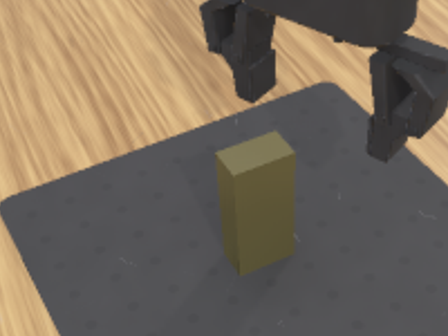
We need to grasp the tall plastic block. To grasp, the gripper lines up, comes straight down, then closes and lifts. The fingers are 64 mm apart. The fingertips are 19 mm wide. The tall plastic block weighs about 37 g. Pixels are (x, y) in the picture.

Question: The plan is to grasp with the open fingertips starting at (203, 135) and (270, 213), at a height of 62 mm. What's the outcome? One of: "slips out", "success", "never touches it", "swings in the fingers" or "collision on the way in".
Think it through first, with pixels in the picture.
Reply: Way in: clear.
The fingers overlap it by 7 mm from their tips.
Width at the pads: 18 mm
Once gripped, the pads press on it head-on.
Weight: about 37 g
Center of mass: (257, 206), 10 mm horizontally from the middle of where it's gripped
The pads can hold that.
Answer: success
